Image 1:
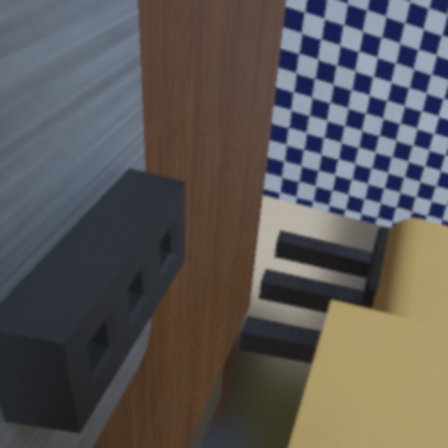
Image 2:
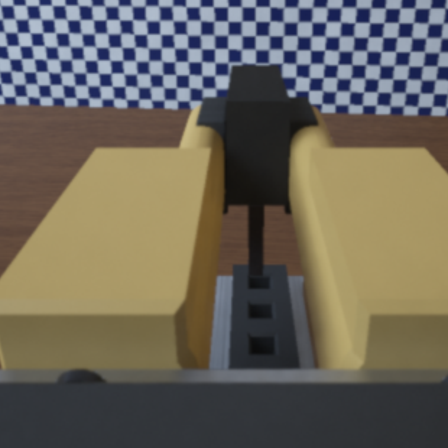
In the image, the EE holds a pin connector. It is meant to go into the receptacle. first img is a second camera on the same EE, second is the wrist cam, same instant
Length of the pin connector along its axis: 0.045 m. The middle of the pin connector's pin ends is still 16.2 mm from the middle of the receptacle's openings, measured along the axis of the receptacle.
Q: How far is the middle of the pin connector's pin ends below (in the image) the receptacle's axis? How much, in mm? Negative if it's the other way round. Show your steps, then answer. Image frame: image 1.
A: Tip at (262, 283), receptacle at (139, 292)
Gap along the axis ≈ 16.2 mm
Pushed straight in, it lands at (154, 259)
Its miss has a component of 34.8 px toward the top of the picture
Scale that way ≈ 6.62 px/mm
Offset = 34.8 / 6.62 = 5.3 mm
=> -5.3
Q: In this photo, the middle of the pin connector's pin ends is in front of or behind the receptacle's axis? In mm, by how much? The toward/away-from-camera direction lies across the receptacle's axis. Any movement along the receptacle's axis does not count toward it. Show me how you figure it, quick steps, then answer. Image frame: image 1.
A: Image 1: tip at (262, 283), receptacle at (139, 292)
Image 2: tip at (254, 244), receptacle at (261, 309)
Let g be the gap along the axis, d the offset away from image 1's camera, and s the offset downward in image 1
s ≈ -5.3 mm
In image 1 it looks 16.4 mm out along the axis: 0.96 g + 0.29 d + 0.01 s = 16.4
In image 2 it looks -2.1 mm across the axis (right is positive): 0.61 d + 0.79 s = -2.1
Solving: g = 16.1 mm, d = 3.4 mm
=> 3.4 mm behind
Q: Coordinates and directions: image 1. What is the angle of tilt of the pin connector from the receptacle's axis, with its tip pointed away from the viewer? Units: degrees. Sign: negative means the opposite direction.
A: -1
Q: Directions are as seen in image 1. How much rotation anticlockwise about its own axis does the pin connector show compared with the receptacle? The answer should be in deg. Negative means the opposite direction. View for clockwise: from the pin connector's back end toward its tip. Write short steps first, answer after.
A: Across its tip, its midline runs from (261, 292) to (263, 274)
Matched to the receptacle, that would run from (261, 292) to (263, 274)
So it's rolled about 0°
=> 0
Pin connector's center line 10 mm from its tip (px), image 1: (324, 297)
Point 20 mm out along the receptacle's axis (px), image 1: (277, 320)
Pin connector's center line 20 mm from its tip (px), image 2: (255, 175)
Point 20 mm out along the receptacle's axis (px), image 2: (262, 244)
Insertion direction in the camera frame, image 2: [0.00, 0.94, 0.33]
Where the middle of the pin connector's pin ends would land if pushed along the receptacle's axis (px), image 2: (254, 294)
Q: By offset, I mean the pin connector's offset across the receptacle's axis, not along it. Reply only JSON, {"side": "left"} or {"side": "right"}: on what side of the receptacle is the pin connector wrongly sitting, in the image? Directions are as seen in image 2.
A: {"side": "left"}
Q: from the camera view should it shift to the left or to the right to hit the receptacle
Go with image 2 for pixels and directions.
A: to the right
